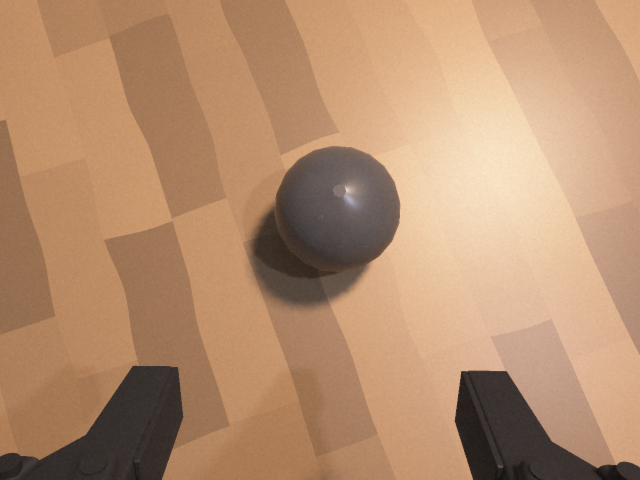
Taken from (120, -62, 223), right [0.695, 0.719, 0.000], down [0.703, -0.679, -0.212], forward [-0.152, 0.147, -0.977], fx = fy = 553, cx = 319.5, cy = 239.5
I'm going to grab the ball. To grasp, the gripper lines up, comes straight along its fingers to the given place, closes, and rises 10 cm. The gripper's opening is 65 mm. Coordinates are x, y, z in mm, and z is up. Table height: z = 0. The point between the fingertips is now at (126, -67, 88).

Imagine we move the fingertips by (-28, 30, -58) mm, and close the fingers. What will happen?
A finger catches its edge, and pushes it aside.

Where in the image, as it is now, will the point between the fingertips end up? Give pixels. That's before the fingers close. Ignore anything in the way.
(324, 264)

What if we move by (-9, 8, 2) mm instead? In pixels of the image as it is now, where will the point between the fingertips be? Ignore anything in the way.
(315, 342)

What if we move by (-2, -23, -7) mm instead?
(247, 454)
